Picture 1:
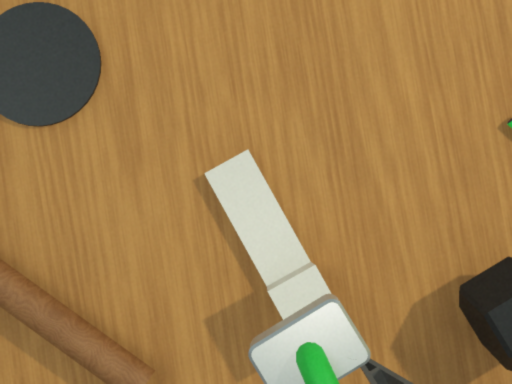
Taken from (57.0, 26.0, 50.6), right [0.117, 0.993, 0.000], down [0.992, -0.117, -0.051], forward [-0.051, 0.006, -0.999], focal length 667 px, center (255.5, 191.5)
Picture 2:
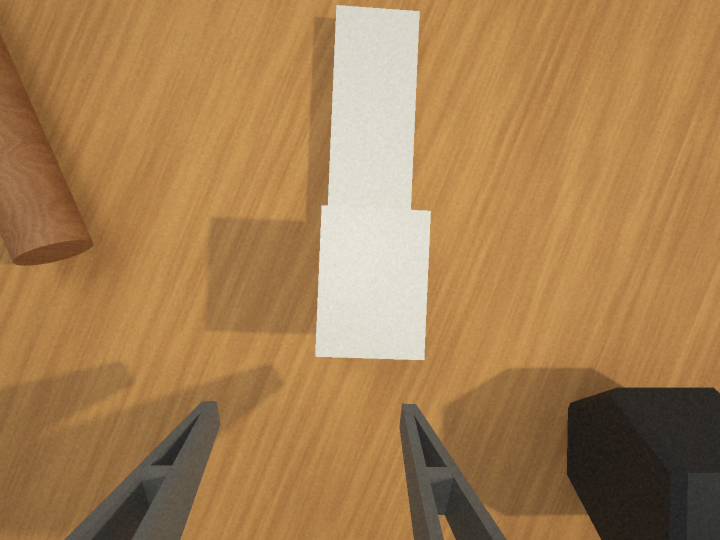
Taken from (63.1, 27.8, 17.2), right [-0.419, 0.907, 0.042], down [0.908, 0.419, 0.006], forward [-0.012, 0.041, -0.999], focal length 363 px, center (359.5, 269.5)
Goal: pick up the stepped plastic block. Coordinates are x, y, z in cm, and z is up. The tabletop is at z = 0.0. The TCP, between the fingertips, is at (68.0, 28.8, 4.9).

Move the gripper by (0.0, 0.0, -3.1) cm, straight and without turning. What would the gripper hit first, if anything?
Nothing
